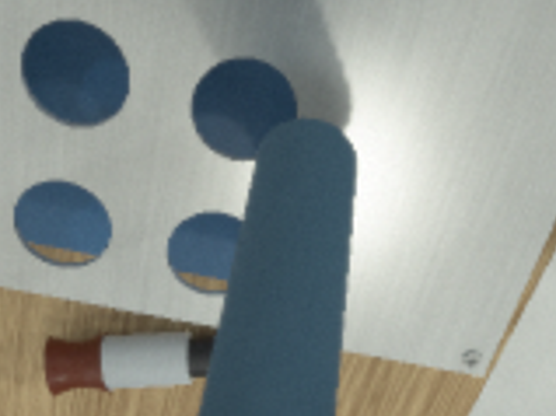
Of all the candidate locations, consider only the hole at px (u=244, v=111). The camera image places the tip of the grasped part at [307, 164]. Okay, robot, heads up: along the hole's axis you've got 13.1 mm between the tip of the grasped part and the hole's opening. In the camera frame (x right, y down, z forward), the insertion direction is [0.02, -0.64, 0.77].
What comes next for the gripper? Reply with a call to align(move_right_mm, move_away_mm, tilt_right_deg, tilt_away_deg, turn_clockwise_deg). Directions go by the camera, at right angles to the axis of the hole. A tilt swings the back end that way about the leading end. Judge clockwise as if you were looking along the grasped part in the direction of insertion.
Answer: align(-13.7, -5.6, 6, -8, 0)
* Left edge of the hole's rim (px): [190, 110]
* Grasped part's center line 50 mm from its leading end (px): [281, 326]
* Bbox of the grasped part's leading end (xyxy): [256, 118, 358, 206]
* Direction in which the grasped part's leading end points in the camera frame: [0.12, -0.73, 0.67]
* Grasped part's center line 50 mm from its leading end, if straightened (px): [312, 295]
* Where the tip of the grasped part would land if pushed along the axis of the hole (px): [306, 137]
